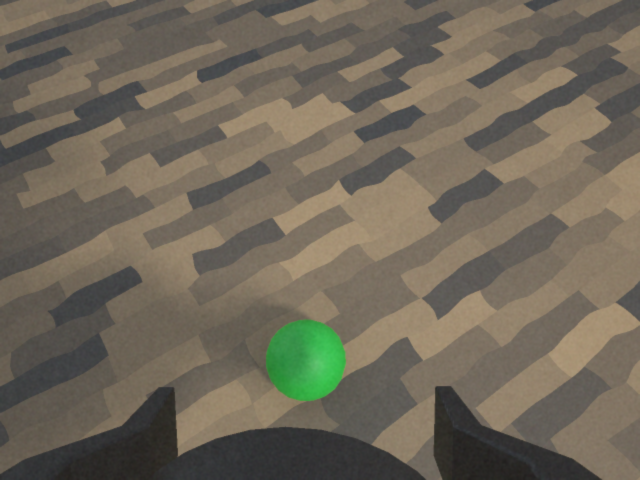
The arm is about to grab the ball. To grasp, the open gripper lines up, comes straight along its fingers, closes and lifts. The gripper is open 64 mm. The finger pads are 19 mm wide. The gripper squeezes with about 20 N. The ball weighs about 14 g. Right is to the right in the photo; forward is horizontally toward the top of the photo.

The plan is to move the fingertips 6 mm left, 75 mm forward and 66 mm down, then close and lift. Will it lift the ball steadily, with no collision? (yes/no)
no

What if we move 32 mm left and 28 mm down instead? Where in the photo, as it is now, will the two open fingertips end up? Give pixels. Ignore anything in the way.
(90, 453) and (309, 452)
